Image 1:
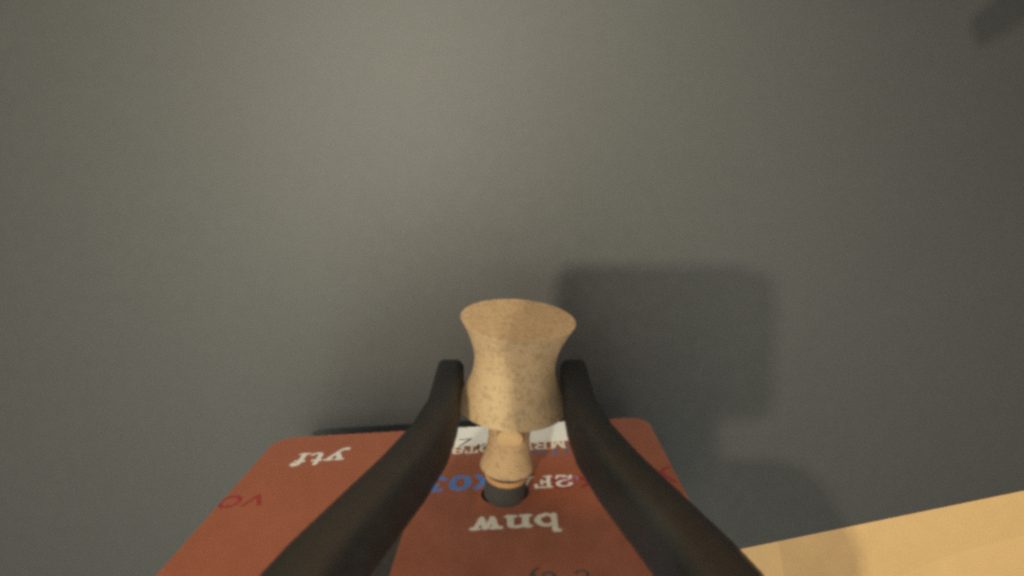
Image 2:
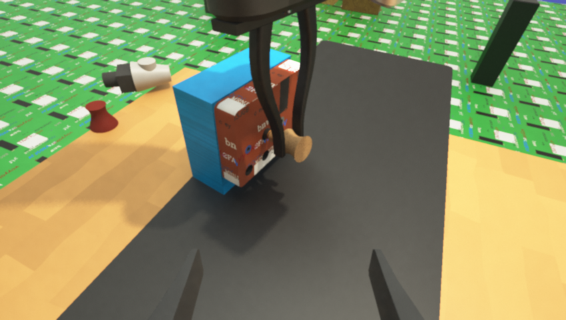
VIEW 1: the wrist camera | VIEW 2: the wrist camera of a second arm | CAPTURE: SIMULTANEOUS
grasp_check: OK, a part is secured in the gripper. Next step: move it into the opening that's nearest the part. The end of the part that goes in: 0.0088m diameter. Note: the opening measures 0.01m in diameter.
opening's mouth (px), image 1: [505, 492]
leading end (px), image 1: [504, 495]
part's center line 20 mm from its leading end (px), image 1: [510, 412]
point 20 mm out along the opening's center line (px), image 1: [498, 406]
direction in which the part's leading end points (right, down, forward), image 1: [-0.07, 0.95, 0.31]
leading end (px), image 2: [266, 132]
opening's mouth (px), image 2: [265, 134]
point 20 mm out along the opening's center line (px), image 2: [284, 143]
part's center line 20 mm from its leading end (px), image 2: [283, 140]
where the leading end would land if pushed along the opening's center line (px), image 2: [265, 132]
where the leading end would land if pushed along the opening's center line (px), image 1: [504, 498]

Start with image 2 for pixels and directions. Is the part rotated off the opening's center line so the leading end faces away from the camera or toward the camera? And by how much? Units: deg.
11° away

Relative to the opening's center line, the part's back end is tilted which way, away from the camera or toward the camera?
toward

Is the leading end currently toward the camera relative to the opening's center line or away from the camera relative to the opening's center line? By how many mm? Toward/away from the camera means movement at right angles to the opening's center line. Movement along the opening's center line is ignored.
2 mm toward

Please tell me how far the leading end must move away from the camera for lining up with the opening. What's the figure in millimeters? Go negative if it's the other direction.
2

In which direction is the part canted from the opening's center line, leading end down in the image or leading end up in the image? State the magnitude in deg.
0°
